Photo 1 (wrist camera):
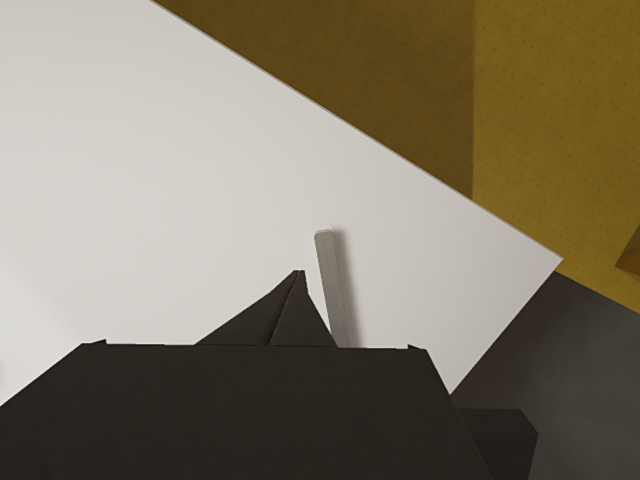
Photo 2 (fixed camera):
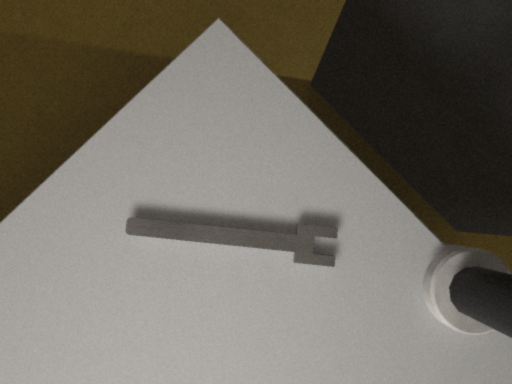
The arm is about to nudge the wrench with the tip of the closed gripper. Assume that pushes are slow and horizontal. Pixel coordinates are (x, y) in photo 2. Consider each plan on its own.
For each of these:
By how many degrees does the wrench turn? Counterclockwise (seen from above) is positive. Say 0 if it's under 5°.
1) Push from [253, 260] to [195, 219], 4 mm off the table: -12
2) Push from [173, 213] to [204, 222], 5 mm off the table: 0
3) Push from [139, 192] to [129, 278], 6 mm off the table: 24
